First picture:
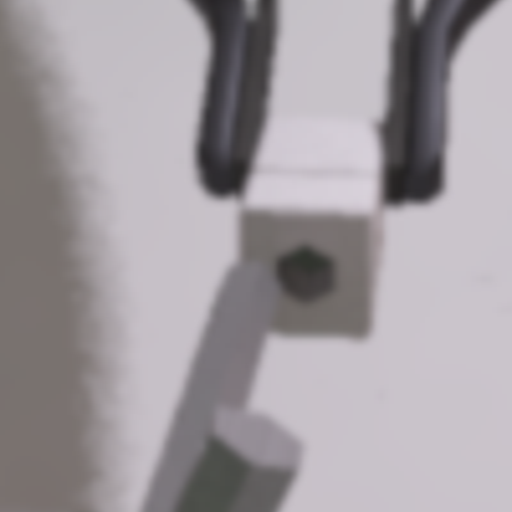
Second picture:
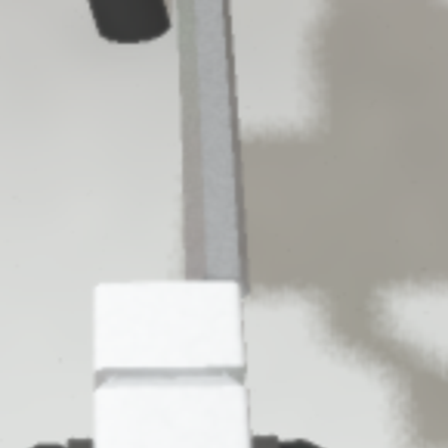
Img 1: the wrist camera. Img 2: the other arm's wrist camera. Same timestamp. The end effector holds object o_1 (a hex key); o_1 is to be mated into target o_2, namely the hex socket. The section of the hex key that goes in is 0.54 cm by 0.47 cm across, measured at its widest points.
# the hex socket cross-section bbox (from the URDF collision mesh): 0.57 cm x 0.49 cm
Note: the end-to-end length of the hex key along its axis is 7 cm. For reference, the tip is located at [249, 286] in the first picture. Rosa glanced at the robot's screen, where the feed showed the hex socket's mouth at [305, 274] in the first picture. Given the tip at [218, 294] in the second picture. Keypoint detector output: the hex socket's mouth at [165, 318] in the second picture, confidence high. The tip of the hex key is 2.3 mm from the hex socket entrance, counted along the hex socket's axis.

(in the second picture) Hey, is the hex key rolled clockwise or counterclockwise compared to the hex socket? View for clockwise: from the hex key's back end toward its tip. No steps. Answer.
clockwise
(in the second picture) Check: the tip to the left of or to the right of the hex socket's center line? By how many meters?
0.0044 m right
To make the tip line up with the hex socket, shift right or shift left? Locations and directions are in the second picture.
left
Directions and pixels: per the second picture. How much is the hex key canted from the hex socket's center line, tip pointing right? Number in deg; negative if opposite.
-1
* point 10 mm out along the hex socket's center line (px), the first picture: [295, 324]
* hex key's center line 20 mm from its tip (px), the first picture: [215, 394]
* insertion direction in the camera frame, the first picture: [0.02, -0.30, 0.95]
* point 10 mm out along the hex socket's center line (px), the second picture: [161, 215]
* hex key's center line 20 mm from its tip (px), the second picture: [209, 105]
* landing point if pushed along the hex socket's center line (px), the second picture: [219, 319]
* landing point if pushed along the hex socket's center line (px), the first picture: [252, 275]
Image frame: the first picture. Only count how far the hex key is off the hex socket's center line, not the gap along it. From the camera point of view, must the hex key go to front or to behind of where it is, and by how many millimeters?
To front, 1.2 mm
